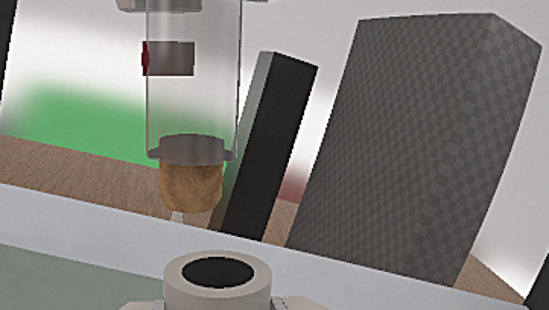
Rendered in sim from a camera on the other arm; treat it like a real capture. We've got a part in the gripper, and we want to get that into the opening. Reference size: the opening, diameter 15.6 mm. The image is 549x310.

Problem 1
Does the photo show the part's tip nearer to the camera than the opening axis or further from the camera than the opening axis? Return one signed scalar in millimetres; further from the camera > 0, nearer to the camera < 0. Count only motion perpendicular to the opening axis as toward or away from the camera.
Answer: 7.3
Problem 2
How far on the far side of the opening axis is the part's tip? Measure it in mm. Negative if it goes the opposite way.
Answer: 7.3
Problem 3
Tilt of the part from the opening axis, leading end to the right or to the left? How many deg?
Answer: Left, 2.1 degrees
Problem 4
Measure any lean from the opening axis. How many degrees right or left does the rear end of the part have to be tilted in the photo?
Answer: 2.1° left.
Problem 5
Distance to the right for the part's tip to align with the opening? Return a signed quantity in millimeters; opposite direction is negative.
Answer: 6.1
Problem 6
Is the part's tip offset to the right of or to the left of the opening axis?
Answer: Left
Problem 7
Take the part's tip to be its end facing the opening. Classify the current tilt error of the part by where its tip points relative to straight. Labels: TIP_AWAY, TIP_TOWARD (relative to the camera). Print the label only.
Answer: TIP_AWAY
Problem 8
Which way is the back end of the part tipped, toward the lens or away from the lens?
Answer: Toward the lens
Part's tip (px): (189, 203)
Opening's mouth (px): (217, 271)
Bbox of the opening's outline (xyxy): [181, 256, 254, 288]
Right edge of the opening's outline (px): (254, 271)
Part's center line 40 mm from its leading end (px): (194, 16)
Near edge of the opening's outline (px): (218, 288)
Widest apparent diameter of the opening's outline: 73 px
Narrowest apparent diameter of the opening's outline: 32 px
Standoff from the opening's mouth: 12.8 mm
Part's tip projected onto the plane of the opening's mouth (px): (190, 257)
